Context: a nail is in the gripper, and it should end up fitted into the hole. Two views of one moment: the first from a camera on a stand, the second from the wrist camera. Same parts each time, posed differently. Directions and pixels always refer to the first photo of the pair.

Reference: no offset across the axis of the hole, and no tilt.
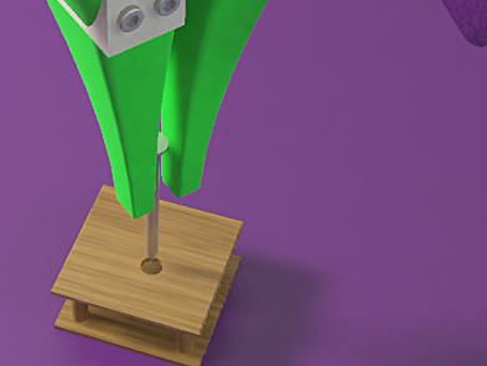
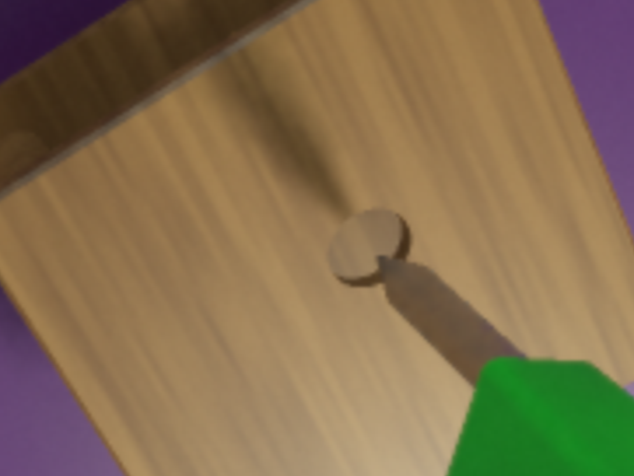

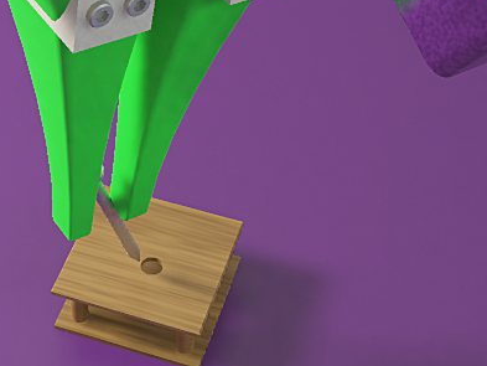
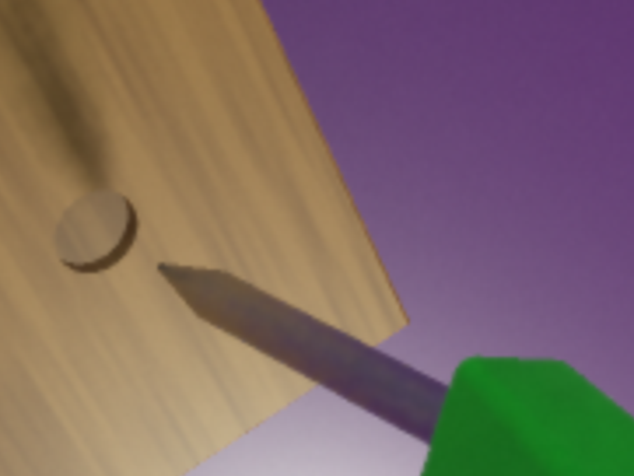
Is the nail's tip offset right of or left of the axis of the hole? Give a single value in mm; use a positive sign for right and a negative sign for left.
-3.5
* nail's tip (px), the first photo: (138, 260)
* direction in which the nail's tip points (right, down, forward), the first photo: [0.29, 0.48, 0.83]

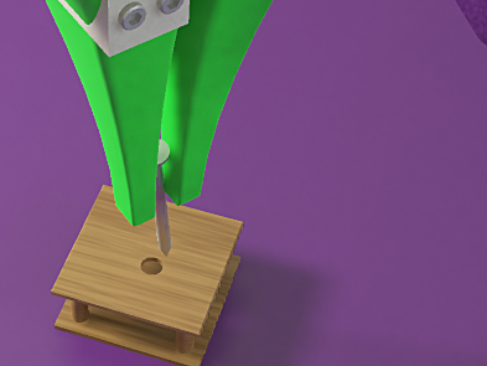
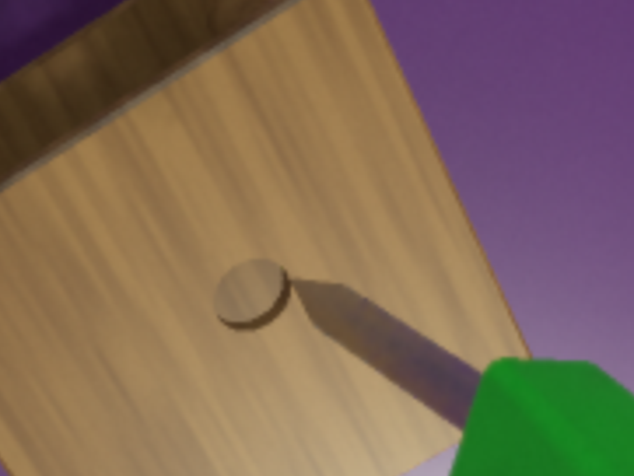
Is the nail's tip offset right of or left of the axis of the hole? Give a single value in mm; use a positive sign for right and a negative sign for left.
3.8
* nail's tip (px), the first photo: (166, 255)
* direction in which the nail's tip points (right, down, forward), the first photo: [0.11, 0.54, 0.83]

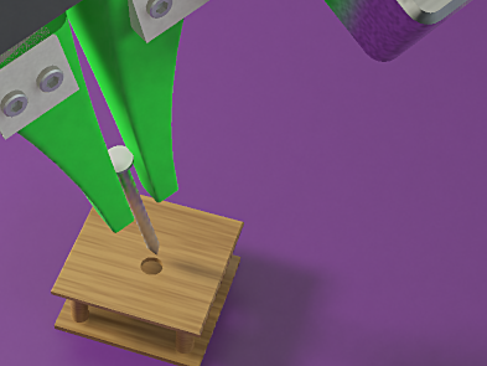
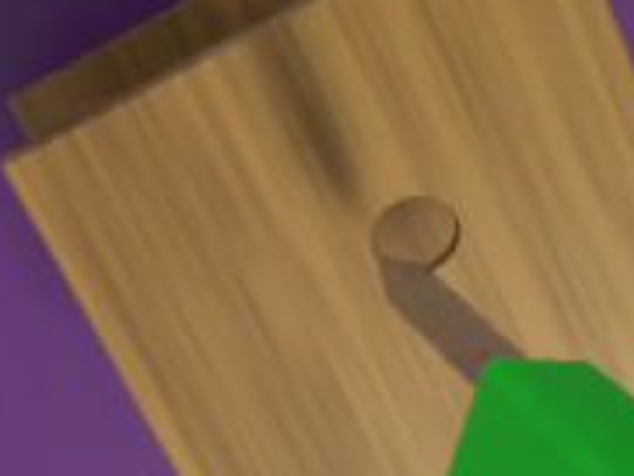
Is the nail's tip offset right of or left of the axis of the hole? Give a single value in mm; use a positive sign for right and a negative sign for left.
1.3
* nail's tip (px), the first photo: (156, 254)
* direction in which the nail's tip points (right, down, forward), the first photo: [0.24, 0.51, 0.83]

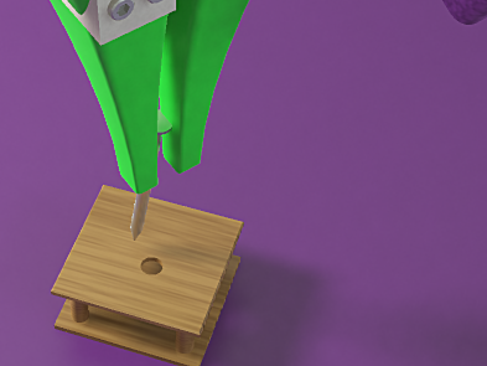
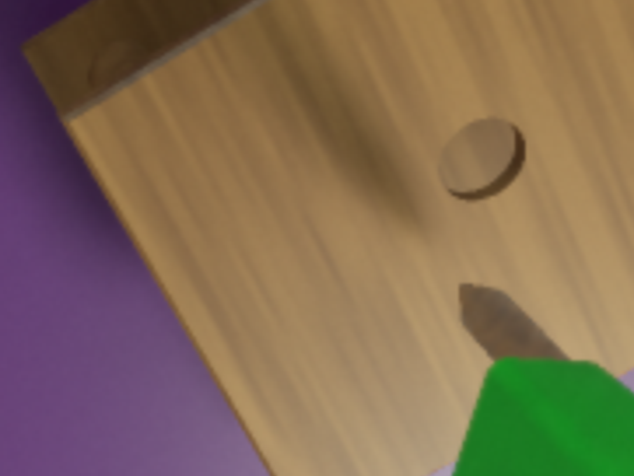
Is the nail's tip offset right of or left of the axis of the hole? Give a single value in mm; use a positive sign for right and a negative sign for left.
-4.7
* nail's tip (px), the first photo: (134, 239)
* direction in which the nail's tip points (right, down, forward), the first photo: [-0.09, 0.63, 0.77]

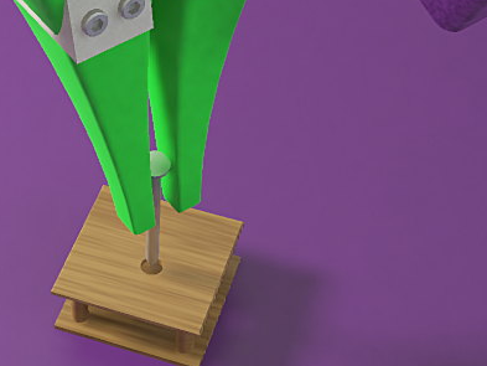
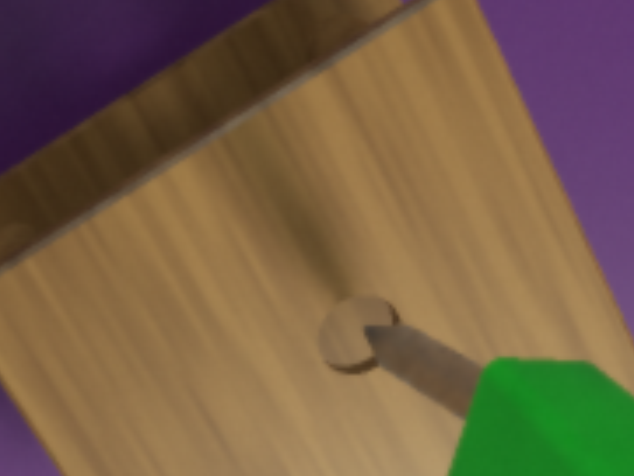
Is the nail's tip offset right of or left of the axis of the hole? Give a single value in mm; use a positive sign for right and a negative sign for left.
0.0
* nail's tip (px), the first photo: (151, 267)
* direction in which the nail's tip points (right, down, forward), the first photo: [0.03, 0.56, 0.83]
